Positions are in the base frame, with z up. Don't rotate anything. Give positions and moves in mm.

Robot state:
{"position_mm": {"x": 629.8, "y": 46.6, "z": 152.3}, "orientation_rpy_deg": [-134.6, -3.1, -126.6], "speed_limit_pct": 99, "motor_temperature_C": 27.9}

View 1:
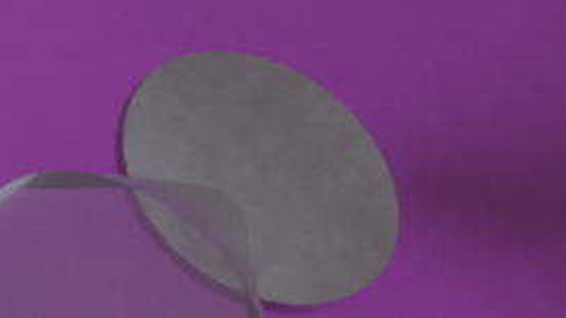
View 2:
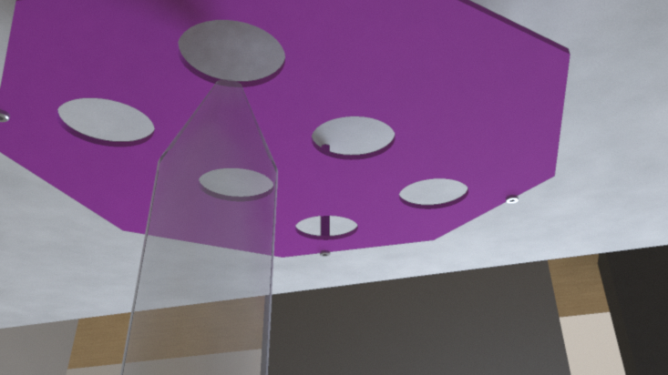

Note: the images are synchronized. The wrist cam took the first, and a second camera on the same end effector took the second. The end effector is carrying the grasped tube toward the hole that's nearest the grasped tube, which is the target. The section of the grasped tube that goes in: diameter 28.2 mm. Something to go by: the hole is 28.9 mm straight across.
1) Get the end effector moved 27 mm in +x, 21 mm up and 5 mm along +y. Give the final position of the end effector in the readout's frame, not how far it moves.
{"x": 656.8, "y": 51.6, "z": 173.3}
